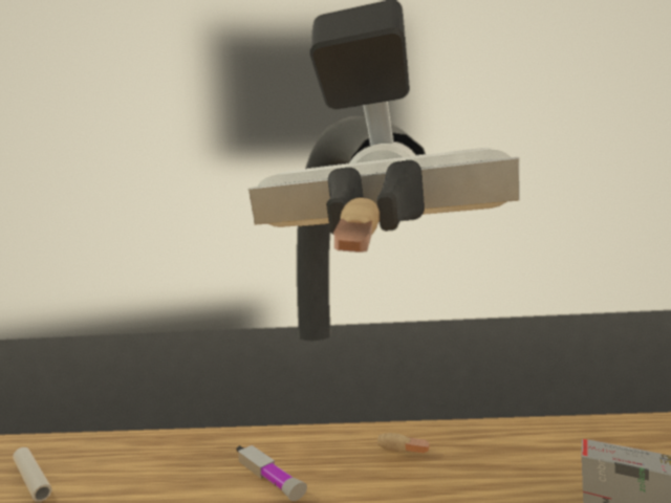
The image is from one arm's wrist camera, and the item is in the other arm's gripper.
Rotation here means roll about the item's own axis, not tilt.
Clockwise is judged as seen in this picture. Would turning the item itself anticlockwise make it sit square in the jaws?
yes
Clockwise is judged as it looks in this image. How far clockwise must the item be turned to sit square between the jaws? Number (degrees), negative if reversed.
-9.9
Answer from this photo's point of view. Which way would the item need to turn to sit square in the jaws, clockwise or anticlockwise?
anticlockwise
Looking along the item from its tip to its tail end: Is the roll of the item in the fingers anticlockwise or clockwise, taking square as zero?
clockwise
